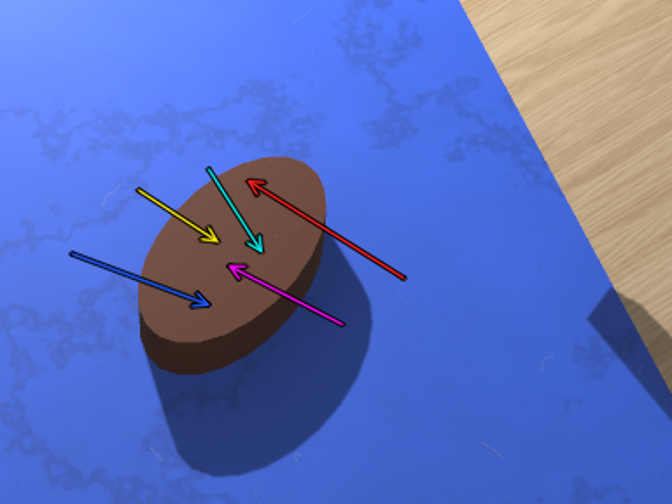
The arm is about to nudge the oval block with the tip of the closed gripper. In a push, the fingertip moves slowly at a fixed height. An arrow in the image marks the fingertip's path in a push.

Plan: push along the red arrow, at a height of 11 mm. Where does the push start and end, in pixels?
From [403, 278] to [248, 181]

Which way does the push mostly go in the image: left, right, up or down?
left

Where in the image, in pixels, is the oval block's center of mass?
[233, 262]

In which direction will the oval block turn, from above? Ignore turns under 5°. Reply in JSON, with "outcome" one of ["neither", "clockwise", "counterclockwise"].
{"outcome": "counterclockwise"}
